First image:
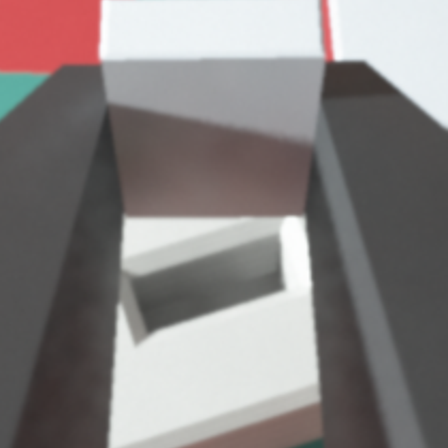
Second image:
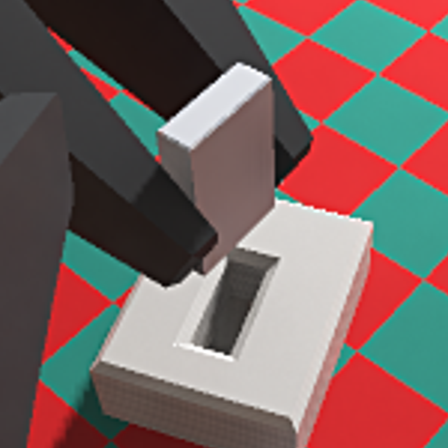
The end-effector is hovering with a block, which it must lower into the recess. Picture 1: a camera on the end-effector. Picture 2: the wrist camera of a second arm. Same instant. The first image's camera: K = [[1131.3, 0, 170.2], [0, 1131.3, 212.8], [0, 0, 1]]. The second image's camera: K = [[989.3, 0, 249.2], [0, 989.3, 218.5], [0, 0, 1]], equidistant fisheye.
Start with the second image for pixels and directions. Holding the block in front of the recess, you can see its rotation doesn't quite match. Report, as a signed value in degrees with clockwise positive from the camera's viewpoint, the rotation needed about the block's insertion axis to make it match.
-18 degrees

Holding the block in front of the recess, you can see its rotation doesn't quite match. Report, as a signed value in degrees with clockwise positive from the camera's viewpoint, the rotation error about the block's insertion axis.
+18 degrees

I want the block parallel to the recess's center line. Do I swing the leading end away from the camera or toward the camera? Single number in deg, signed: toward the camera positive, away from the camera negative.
0

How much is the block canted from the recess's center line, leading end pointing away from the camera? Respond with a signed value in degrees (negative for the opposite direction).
0

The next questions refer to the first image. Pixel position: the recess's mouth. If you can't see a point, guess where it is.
[215, 275]

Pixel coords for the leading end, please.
[214, 193]

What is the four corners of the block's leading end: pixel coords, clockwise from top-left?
[127, 169], [300, 167], [302, 219], [126, 220]

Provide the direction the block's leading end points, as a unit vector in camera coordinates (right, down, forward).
[0.04, 0.47, 0.88]

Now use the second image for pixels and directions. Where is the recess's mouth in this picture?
[228, 299]

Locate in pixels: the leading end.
[225, 233]

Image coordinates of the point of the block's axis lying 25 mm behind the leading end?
[216, 125]

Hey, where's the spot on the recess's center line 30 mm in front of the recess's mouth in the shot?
[218, 188]

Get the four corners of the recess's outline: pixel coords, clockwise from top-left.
[228, 253], [267, 263], [229, 350], [188, 338]

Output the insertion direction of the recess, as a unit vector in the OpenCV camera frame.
[0.04, 0.65, 0.76]

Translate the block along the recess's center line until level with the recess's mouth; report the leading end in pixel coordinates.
[231, 301]

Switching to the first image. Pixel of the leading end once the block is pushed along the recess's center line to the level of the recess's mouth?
[214, 270]

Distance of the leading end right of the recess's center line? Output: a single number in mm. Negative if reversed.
-0.1
